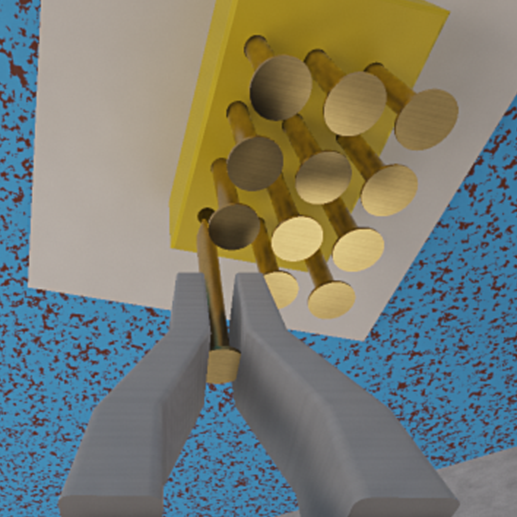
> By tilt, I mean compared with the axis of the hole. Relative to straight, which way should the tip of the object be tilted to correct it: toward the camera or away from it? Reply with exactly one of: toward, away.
away
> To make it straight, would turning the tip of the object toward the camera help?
No
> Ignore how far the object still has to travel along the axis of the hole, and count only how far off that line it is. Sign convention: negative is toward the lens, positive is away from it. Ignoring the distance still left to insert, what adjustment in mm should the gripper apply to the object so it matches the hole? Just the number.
5
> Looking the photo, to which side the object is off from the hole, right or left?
Left
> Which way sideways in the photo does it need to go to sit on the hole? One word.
right
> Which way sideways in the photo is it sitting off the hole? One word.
left
